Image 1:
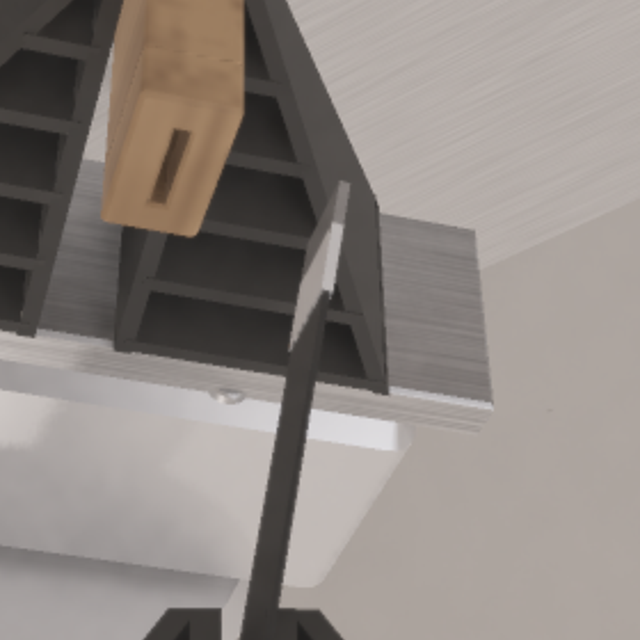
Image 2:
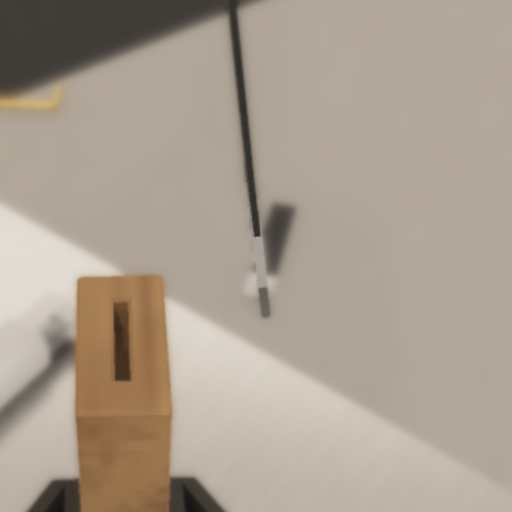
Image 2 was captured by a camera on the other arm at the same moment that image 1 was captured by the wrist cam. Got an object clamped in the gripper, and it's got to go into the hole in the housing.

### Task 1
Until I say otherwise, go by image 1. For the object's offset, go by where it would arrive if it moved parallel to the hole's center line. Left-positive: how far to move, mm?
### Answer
11.8 mm

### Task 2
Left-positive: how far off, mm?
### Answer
-11.8 mm

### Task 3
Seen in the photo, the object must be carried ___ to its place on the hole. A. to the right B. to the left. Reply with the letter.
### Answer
B

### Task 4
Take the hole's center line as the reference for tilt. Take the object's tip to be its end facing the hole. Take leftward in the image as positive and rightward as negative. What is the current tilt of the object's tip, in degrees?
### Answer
-9°

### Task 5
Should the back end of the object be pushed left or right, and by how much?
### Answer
Right, 9°

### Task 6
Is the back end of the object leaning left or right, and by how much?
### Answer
Left, 9°
